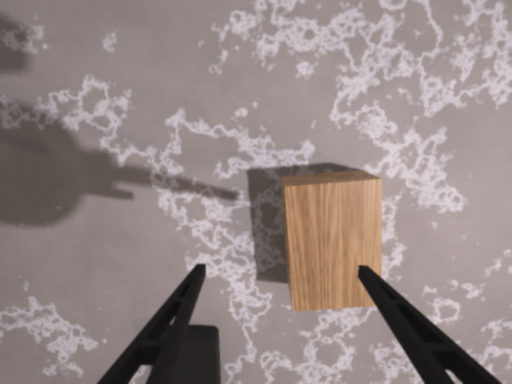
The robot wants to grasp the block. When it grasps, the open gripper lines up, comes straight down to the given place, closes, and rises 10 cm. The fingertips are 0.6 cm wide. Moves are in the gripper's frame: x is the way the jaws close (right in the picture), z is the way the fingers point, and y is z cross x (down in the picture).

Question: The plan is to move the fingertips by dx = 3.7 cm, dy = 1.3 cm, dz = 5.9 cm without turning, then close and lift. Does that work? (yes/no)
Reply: yes

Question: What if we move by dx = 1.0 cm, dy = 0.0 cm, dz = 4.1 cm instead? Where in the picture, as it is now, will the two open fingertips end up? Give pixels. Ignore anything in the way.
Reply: [236, 235] and [353, 236]

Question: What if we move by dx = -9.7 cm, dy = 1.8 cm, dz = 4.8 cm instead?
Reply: [64, 257] and [172, 259]
